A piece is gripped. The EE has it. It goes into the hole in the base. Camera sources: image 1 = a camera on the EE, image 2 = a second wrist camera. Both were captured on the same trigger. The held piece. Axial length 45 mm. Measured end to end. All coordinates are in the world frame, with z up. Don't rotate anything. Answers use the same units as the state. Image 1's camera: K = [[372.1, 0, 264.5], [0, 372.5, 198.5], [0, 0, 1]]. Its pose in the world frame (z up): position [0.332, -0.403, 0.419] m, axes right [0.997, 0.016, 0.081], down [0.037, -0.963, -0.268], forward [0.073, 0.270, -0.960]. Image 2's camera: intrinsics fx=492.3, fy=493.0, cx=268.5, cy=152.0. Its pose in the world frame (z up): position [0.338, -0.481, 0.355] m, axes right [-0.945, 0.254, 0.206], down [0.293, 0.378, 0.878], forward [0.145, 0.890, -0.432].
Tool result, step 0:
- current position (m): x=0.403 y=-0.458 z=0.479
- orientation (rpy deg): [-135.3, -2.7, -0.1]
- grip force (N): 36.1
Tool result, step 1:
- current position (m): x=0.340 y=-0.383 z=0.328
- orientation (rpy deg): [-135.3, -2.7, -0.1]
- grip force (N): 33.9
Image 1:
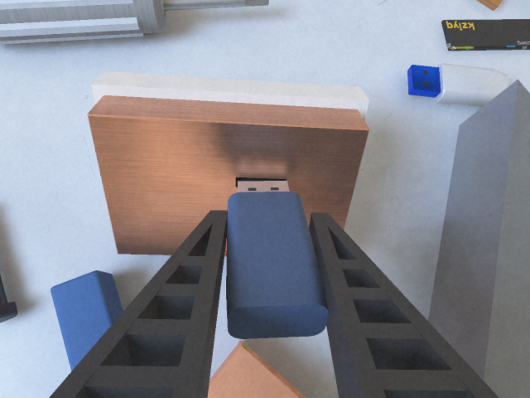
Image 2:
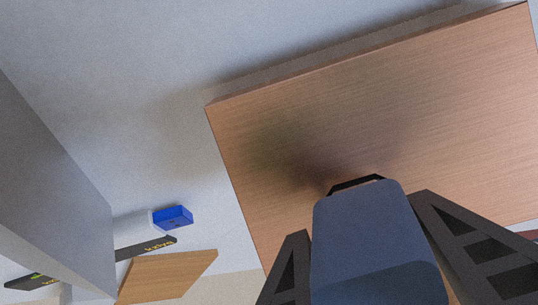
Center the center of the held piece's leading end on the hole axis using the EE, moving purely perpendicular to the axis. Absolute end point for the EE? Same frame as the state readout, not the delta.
x=0.340 y=-0.383 z=0.328
